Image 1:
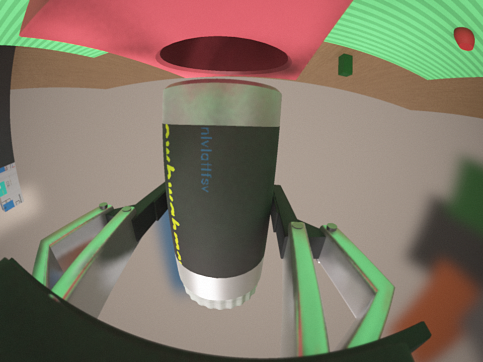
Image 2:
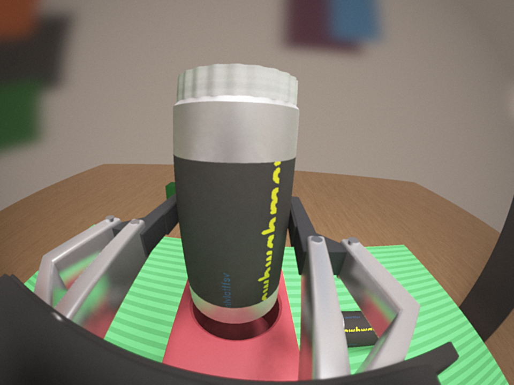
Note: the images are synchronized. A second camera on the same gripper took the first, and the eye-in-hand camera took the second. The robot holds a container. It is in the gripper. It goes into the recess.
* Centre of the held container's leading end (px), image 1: [222, 88]
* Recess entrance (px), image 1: [223, 61]
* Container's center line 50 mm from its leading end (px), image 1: [219, 180]
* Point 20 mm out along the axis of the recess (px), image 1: [221, 97]
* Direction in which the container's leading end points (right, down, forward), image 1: [0.05, -0.94, -0.33]
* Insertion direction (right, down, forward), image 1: [0.05, -0.94, -0.33]
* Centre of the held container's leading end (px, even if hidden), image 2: [234, 290]
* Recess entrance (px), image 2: [235, 302]
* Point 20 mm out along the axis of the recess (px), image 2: [235, 284]
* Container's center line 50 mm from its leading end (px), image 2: [233, 231]
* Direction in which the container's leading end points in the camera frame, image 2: [-0.05, 0.94, 0.33]
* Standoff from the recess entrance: 15.6 mm
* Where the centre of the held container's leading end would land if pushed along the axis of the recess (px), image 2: [234, 304]
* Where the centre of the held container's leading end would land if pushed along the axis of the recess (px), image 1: [224, 60]
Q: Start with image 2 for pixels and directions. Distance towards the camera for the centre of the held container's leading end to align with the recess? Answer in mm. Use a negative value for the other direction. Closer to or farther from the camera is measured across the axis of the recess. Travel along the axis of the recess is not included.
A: -1.7
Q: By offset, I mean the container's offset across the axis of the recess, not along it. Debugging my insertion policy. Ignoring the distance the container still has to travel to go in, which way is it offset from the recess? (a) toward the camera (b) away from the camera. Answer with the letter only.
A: a
